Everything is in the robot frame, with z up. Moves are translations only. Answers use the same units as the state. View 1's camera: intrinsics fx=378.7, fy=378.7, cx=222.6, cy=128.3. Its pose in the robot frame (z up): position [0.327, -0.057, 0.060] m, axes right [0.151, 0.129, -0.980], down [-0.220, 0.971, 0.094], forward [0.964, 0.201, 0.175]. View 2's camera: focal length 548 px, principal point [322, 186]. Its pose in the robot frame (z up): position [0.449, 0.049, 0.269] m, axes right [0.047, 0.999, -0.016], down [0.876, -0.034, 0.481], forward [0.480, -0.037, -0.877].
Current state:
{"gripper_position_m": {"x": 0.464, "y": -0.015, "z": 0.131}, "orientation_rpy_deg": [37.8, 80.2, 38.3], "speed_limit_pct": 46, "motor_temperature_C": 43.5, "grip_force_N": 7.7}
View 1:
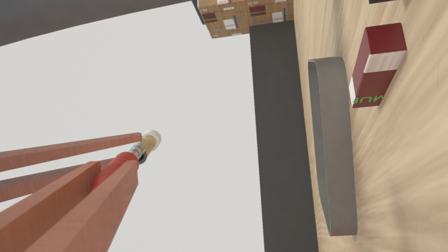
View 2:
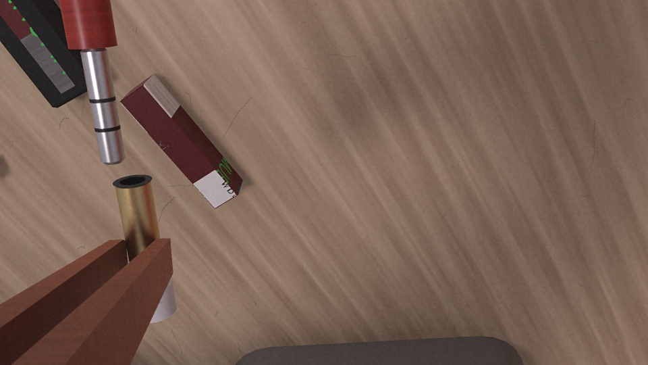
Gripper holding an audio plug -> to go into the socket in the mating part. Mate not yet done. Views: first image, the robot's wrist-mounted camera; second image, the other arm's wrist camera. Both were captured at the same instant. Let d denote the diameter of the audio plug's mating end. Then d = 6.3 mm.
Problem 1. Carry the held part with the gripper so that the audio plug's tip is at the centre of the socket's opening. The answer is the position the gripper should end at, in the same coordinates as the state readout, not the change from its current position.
{"x": 0.468, "y": -0.009, "z": 0.135}
